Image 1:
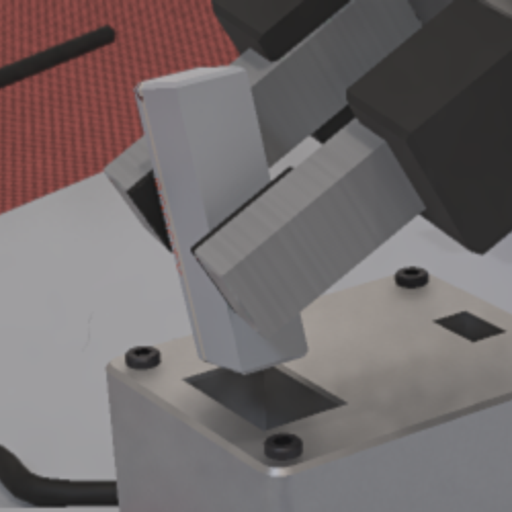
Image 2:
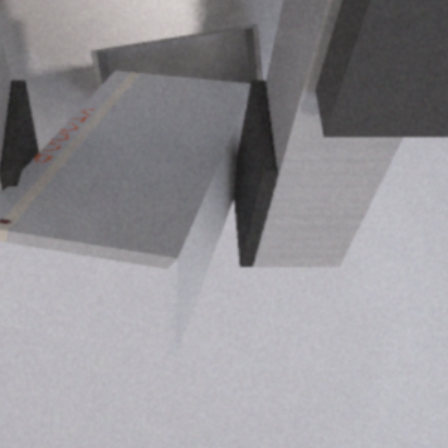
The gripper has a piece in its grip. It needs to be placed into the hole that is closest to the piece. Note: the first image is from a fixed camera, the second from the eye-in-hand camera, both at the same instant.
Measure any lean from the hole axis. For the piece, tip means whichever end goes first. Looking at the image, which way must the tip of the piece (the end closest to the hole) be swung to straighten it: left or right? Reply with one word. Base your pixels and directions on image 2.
left
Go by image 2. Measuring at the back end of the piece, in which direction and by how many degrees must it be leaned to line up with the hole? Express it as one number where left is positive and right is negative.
-15.9°
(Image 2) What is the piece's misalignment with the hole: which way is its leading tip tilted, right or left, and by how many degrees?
Right, 15.9 degrees
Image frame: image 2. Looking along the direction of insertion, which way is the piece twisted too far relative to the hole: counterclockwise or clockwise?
clockwise
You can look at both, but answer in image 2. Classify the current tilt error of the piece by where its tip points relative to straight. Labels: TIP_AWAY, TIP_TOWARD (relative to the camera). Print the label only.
TIP_TOWARD
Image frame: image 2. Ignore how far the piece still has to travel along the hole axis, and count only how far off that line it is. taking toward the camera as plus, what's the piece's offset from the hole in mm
-2 mm
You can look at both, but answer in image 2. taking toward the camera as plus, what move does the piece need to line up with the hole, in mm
+2 mm
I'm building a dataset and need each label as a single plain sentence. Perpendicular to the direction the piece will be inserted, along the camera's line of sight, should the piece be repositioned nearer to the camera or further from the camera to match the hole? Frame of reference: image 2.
It should be repositioned nearer to the camera.
